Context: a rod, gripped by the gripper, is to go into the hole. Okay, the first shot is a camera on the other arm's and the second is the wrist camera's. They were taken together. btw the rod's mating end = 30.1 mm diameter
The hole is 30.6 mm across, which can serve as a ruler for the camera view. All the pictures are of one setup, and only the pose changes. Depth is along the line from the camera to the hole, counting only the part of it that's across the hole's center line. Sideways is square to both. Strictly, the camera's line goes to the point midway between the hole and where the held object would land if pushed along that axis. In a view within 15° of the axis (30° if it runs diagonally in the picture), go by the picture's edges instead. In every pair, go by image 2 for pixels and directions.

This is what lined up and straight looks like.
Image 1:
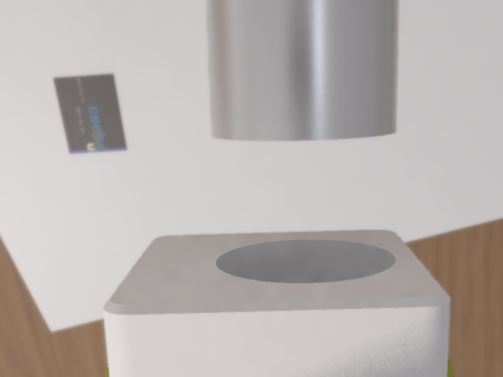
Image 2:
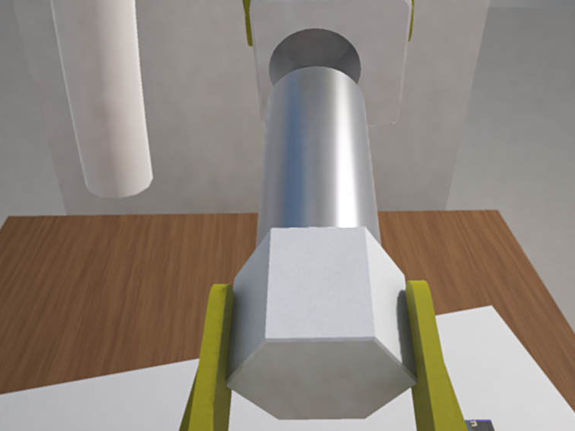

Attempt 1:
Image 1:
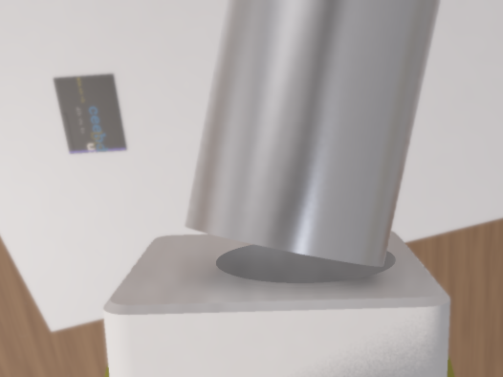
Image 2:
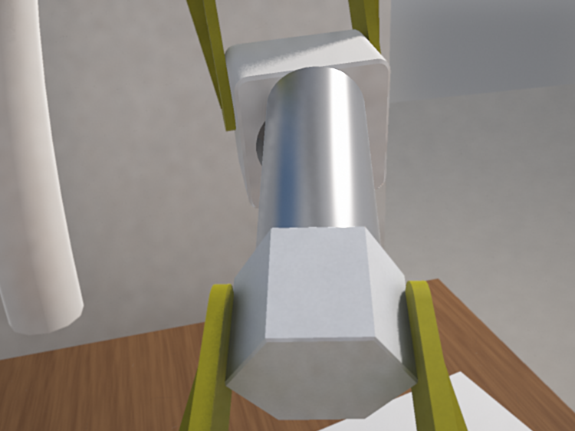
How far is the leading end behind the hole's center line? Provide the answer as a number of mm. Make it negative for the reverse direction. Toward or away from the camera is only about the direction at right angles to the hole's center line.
-12.2
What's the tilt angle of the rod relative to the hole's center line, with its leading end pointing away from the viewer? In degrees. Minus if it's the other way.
-5
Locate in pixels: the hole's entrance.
(302,143)
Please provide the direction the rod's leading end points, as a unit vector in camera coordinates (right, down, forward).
[0.00, -0.74, 0.67]
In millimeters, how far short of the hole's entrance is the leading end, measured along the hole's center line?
5.7 mm

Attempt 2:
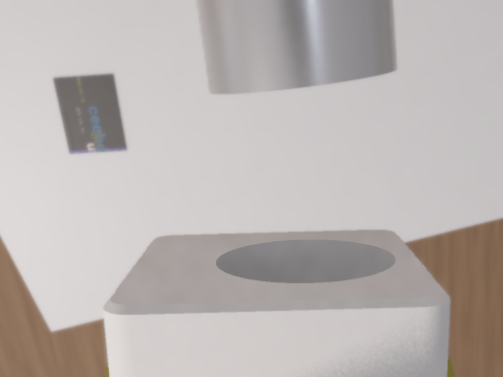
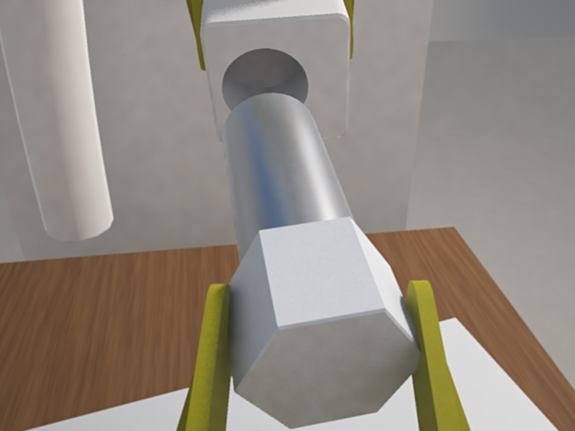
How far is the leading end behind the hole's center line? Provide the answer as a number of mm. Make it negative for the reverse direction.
-0.2
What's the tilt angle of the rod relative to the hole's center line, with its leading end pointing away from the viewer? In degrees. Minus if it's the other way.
4
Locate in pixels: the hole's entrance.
(265,88)
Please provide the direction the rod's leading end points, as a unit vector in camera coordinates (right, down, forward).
[-0.18, -0.64, 0.75]
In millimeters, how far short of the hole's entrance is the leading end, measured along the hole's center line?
29.4 mm

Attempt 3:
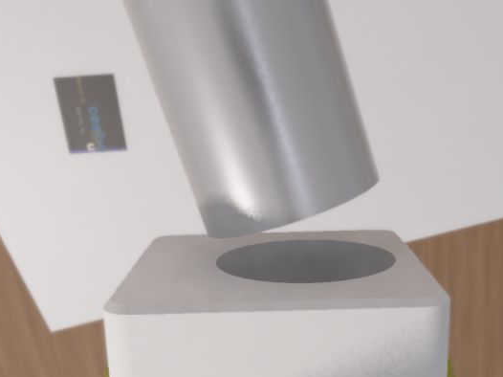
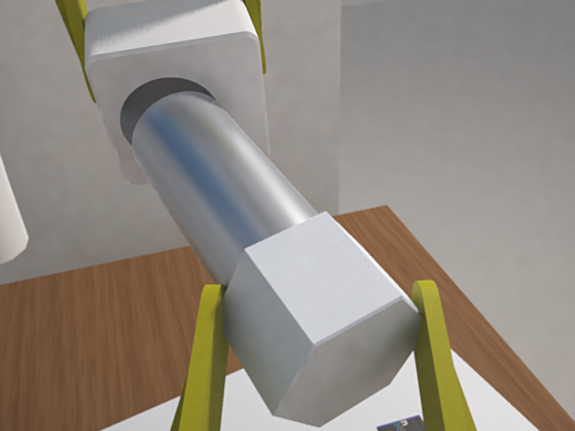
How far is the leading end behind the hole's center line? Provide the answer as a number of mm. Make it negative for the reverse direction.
-0.5
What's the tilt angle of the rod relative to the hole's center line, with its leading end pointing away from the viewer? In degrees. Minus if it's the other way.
2
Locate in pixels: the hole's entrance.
(171,121)
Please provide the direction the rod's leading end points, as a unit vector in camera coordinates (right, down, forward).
[-0.52, -0.61, 0.60]
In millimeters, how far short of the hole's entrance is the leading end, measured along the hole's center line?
9.5 mm
